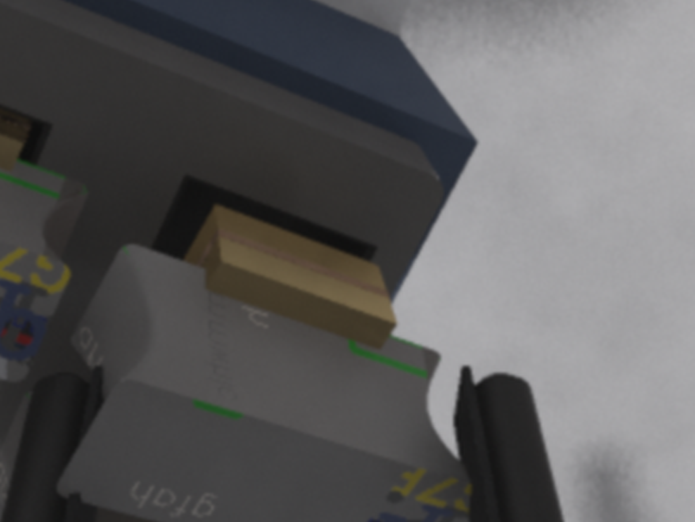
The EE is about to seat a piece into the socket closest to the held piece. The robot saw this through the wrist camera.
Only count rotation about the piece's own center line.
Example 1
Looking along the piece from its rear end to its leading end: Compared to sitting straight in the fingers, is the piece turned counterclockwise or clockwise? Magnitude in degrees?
28.3 deg clockwise
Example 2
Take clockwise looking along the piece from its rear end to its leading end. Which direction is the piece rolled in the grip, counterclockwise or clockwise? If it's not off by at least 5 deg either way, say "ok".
clockwise
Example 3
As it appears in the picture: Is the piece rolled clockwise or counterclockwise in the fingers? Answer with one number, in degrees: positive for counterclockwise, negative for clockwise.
-28.3
